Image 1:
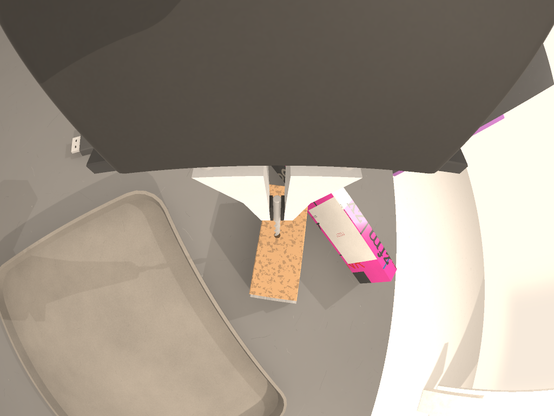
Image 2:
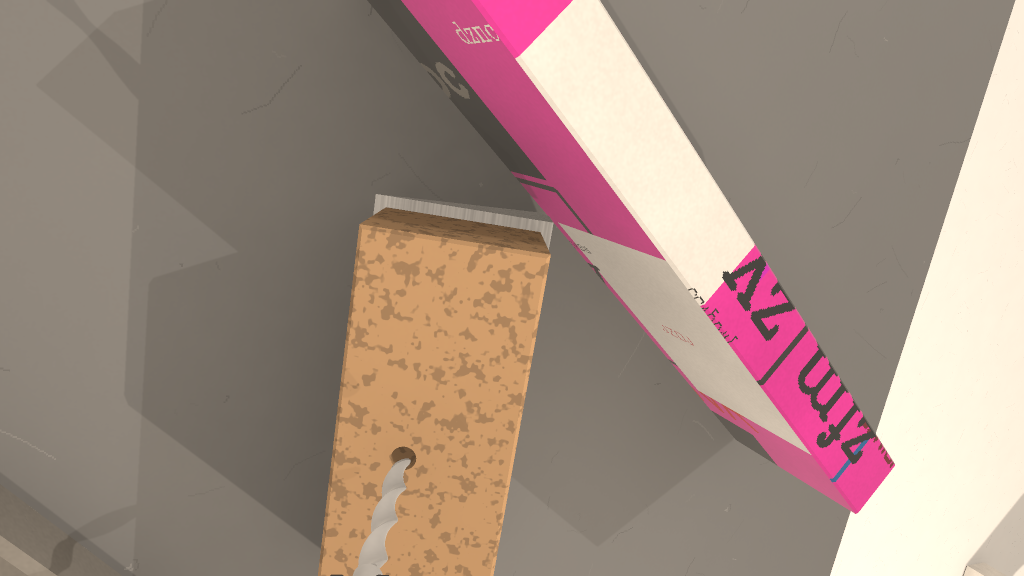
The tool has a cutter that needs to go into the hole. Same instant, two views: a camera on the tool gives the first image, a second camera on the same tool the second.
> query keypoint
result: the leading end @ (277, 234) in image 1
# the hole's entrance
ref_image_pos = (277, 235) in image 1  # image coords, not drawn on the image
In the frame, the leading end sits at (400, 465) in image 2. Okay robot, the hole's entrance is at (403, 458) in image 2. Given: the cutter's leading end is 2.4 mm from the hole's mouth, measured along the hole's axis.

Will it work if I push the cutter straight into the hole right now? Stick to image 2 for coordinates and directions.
Yes. It's lined up and straight, so push it straight in.
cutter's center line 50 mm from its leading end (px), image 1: (277, 202)
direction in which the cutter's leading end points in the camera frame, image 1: [0.00, 0.37, 0.93]
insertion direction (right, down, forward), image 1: [0.00, 0.37, 0.93]
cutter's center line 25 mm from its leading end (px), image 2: (374, 553)
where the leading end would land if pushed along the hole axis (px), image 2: (402, 458)
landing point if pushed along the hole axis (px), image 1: (277, 235)
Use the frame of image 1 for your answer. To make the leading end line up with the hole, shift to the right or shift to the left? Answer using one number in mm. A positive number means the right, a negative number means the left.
0
